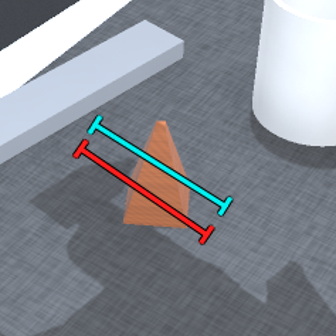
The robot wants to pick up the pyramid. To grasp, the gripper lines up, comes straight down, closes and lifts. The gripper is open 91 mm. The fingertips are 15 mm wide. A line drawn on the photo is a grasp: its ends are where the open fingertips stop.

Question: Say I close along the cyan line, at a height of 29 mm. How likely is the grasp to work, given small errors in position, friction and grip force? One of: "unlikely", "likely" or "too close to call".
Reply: likely
